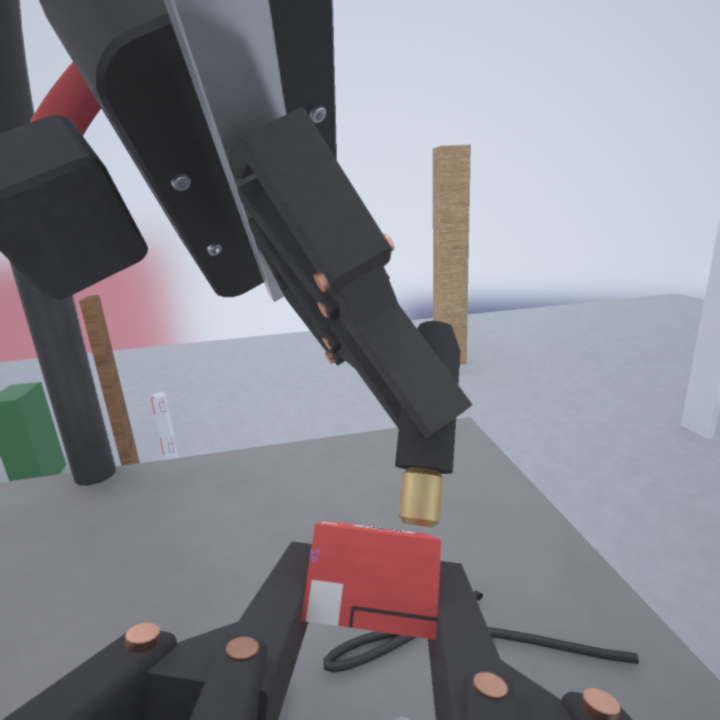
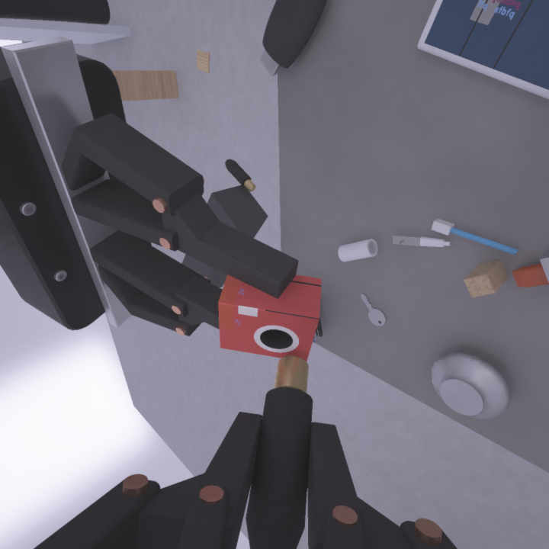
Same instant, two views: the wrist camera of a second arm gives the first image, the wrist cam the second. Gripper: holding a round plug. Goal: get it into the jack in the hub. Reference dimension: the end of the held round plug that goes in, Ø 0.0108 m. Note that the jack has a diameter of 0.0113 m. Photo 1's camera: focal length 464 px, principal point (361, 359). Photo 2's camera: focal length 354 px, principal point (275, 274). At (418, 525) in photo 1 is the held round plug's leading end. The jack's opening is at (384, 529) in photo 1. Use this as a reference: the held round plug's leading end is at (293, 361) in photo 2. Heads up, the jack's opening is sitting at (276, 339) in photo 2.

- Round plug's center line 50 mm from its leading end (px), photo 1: (434, 342)
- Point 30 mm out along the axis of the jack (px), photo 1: (395, 406)
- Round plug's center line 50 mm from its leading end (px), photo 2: (273, 535)
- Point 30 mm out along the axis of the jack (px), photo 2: (262, 429)
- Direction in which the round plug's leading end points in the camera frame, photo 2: [0.14, -0.70, 0.70]
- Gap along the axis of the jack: 1.7 mm
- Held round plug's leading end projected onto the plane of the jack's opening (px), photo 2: (294, 356)
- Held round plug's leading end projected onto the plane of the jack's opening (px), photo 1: (418, 532)
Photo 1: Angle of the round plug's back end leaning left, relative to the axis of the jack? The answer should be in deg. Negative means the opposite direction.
-1
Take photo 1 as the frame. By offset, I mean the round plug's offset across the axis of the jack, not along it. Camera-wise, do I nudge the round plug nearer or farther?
nearer
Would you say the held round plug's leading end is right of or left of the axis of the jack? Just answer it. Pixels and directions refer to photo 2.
Right
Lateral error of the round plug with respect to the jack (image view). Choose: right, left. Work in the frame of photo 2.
Right
